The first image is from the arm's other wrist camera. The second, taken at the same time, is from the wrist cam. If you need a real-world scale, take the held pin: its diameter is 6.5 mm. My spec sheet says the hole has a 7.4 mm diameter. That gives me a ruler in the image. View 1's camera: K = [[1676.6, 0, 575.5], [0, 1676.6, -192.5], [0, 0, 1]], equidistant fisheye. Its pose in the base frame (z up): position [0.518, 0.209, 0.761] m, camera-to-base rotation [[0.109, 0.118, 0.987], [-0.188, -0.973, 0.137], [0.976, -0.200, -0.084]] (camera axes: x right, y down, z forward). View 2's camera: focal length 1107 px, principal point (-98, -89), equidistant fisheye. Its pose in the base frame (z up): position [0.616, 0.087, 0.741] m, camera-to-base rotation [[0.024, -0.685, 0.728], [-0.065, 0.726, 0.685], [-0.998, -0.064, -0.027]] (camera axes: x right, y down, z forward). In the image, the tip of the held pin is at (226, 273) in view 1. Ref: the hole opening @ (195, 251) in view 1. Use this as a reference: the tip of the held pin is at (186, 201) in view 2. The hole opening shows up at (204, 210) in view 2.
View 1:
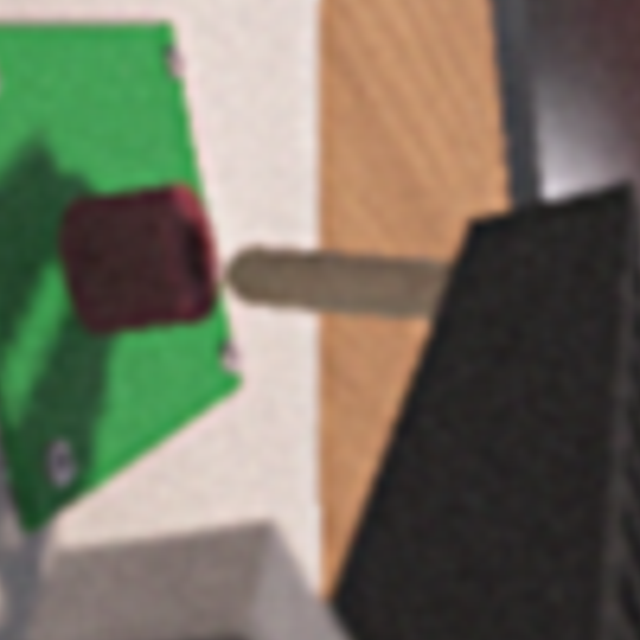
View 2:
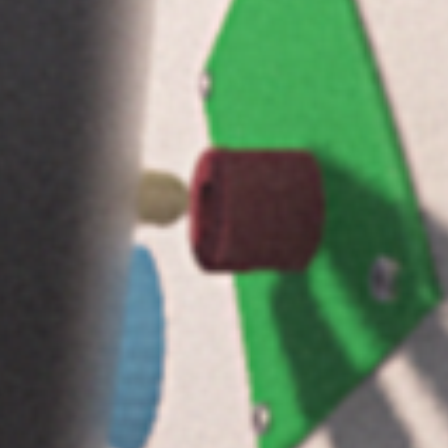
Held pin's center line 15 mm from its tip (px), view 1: (367, 285)
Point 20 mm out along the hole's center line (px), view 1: (380, 223)
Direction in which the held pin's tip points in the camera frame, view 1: [-0.99, -0.01, 0.14]
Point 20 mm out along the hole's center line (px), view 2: (37, 206)
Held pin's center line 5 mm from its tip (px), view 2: (148, 197)
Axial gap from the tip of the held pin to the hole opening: 3.0 mm
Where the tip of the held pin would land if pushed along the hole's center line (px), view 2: (211, 202)
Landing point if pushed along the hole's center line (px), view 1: (199, 276)
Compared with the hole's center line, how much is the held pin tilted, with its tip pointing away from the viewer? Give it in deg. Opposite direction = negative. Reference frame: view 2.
11.7
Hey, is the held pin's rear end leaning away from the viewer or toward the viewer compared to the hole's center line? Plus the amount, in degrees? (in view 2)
11.7° toward
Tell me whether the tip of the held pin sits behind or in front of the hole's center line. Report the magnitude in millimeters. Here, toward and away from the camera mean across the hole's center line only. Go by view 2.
2.5 mm in front
